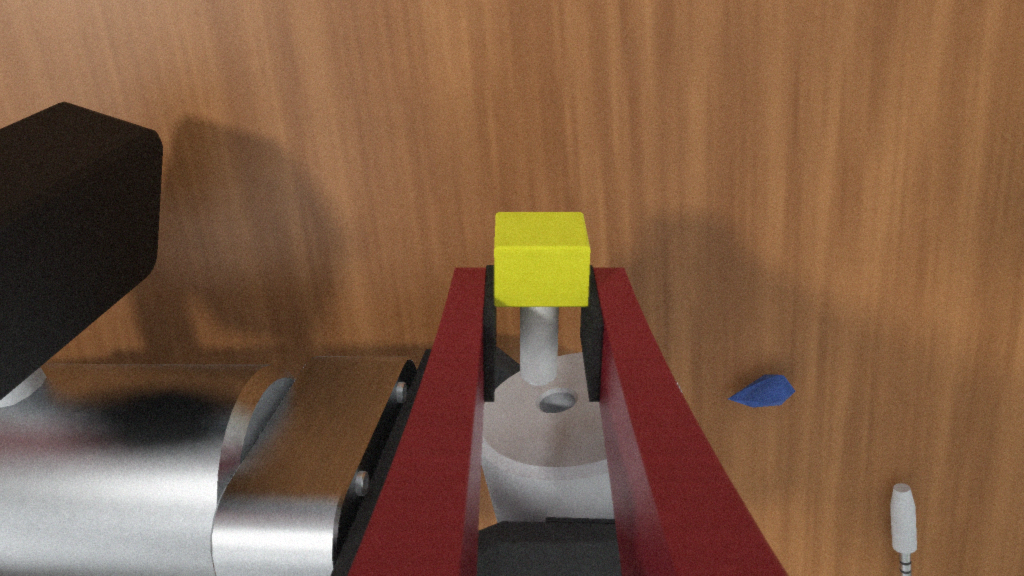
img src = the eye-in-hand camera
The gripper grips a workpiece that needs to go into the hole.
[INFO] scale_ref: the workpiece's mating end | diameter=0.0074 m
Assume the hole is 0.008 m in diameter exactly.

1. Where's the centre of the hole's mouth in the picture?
(556, 400)
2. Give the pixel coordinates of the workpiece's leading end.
(538, 378)
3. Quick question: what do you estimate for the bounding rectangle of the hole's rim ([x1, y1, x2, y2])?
[538, 389, 574, 411]
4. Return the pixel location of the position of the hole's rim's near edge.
(559, 410)
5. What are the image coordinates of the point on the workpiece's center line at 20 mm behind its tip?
(539, 288)
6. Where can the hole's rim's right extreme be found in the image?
(574, 396)
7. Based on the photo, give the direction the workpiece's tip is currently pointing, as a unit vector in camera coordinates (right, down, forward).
[0.00, 0.89, 0.45]
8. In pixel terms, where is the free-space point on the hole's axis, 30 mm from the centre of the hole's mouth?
(529, 276)
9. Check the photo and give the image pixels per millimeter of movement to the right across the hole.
4.7
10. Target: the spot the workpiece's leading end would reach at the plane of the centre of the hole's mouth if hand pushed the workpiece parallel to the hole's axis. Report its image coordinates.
(549, 426)
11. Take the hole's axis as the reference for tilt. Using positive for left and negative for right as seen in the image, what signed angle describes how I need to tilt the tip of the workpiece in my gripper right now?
-12°
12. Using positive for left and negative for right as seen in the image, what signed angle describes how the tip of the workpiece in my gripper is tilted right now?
12°
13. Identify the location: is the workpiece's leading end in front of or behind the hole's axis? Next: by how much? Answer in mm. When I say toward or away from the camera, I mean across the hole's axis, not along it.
In front, 8.8 mm
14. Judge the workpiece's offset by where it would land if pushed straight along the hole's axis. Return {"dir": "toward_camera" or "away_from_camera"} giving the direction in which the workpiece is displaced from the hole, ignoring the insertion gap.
{"dir": "toward_camera"}
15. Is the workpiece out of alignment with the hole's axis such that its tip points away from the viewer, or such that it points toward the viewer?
Away
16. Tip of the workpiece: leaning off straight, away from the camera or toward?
Away
